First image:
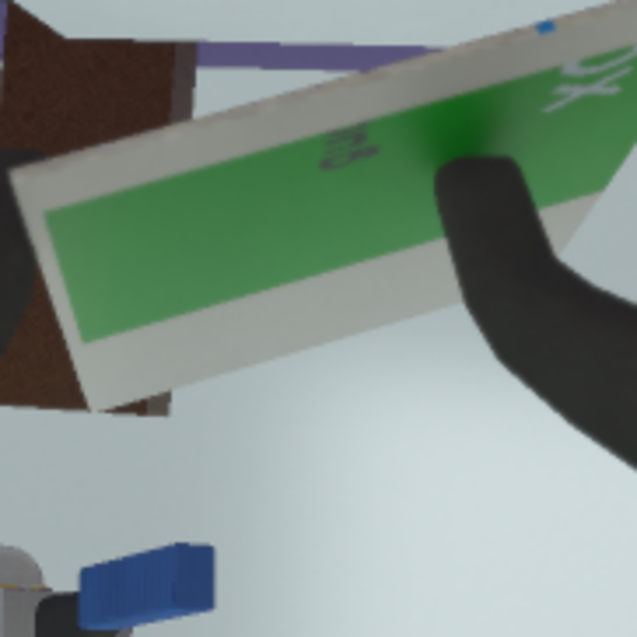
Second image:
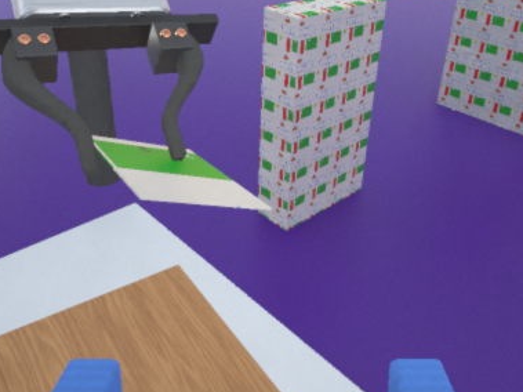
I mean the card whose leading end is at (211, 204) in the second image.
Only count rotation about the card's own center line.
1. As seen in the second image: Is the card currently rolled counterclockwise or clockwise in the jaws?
Clockwise
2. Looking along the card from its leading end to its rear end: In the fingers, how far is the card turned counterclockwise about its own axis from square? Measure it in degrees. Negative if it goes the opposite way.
-17
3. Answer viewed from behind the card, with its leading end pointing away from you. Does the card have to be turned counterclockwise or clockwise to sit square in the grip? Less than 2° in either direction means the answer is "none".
Clockwise
